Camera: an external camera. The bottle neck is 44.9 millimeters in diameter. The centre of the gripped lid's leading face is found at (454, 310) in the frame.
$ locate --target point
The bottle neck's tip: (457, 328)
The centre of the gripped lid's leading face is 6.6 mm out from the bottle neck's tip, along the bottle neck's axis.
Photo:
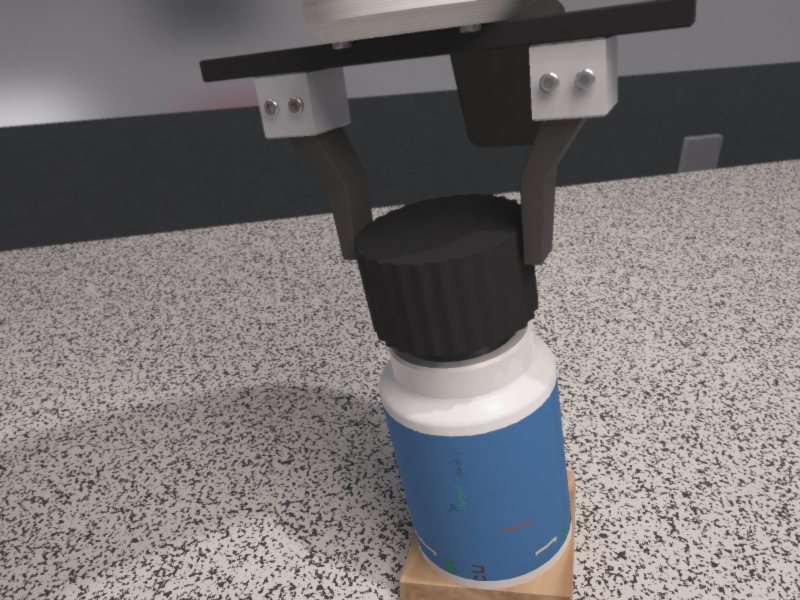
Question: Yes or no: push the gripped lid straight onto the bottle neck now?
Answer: Yes. It's lined up and straight, so push it straight on.
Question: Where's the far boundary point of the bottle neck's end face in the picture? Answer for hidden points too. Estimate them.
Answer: (452, 297)
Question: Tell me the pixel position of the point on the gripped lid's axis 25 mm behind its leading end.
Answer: (441, 235)
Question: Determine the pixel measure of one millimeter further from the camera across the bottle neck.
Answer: 1.6
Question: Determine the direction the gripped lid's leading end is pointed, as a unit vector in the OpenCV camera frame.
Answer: [0.19, 0.87, 0.45]
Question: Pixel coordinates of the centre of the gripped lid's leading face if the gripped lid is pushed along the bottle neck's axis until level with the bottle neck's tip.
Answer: (457, 328)
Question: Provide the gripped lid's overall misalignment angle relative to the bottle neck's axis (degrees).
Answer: 0.0°
